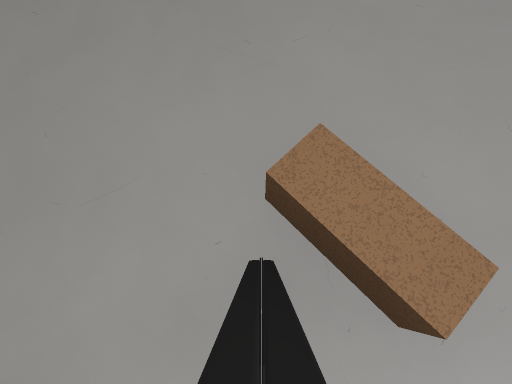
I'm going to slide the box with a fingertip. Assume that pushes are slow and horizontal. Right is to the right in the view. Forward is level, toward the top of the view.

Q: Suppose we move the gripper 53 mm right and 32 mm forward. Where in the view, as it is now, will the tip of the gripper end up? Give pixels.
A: (378, 196)

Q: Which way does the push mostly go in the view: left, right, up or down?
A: right

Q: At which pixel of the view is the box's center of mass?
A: (359, 226)

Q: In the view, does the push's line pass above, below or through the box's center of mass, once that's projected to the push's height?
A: Above it

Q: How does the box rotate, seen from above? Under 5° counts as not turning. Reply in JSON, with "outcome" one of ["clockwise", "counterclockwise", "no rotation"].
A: {"outcome": "clockwise"}

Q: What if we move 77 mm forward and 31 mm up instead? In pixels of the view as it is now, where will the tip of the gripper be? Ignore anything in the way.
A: (260, 68)

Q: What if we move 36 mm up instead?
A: (261, 261)
